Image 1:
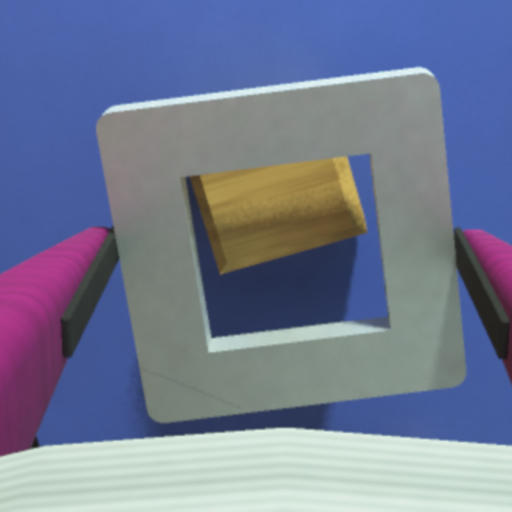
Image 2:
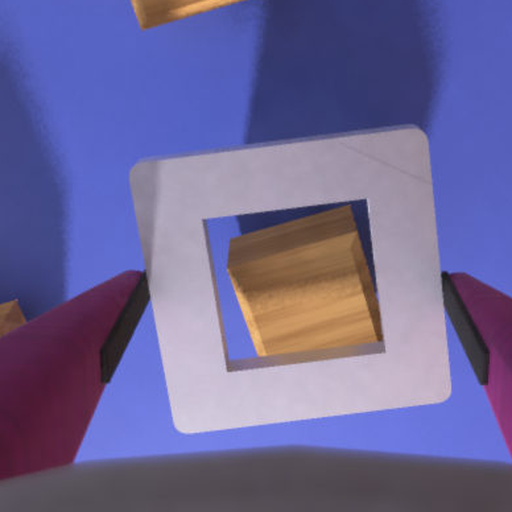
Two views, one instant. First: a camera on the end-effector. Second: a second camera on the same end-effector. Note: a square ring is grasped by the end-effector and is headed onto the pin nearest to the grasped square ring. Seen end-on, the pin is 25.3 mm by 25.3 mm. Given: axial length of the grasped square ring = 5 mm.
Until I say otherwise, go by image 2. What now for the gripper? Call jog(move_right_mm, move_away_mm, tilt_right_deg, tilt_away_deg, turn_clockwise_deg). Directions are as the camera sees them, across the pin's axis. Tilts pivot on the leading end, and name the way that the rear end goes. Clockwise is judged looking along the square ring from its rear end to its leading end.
jog(2.1, 9.3, 1, 6, -9)
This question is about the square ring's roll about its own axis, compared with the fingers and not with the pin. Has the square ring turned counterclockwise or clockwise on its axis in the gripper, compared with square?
counterclockwise
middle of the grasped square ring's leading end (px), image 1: [288, 243]
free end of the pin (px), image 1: [271, 182]
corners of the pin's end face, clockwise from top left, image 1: [188, 137], [316, 101], [352, 227], [226, 262]
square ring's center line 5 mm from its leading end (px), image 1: [287, 255]
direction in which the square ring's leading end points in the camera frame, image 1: [-0.02, -0.24, 0.97]
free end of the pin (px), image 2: [310, 312]
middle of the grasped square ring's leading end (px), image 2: [296, 277]
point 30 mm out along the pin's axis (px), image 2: [319, 403]
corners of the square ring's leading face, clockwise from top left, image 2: [132, 158], [422, 121], [447, 388], [179, 421]
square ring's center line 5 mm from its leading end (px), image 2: [296, 287]
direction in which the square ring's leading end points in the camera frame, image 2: [-0.02, -0.24, 0.97]
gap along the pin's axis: 3.8 mm
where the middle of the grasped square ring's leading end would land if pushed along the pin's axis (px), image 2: [295, 269]
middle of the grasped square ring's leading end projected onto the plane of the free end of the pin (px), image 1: [288, 238]
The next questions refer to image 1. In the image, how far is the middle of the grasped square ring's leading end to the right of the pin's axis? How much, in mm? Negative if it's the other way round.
2.8
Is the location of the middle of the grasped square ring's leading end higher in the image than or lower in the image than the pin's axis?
lower
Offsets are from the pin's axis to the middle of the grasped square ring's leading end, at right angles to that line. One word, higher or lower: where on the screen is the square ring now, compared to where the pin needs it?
lower
